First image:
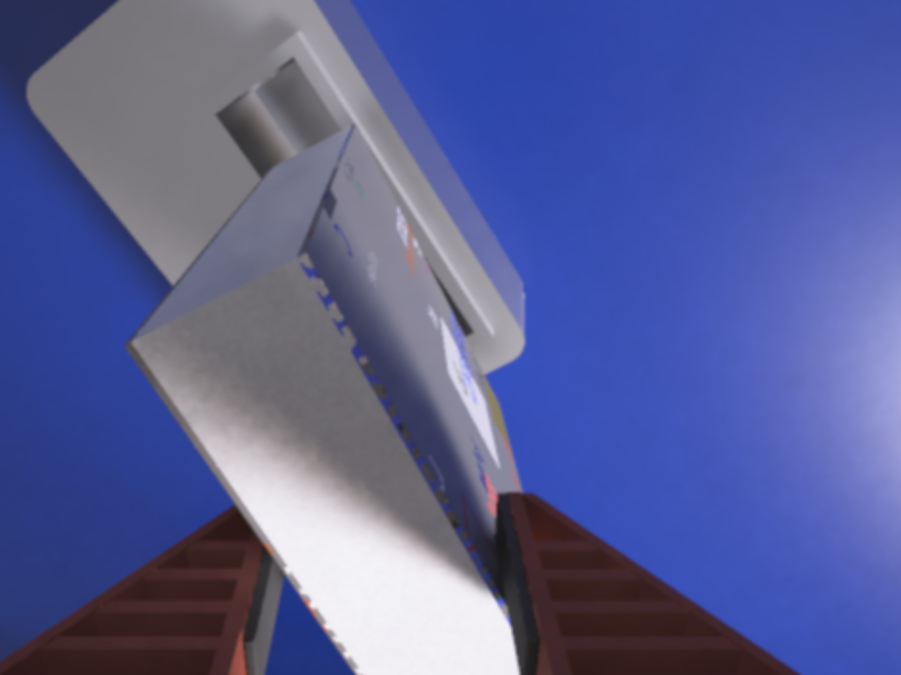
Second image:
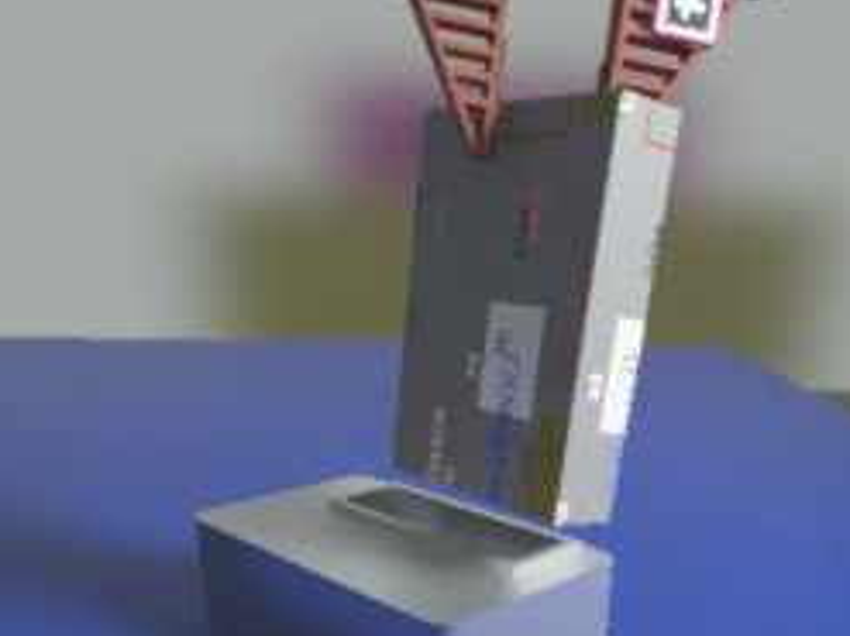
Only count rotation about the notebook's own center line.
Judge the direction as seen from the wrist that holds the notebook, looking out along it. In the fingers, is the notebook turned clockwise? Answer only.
No
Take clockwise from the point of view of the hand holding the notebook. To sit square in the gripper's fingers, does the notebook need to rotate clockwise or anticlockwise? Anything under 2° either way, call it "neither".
Clockwise
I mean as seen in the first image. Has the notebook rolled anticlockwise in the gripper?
Yes
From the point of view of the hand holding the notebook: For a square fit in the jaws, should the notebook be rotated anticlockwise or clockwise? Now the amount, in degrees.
Clockwise, 27°
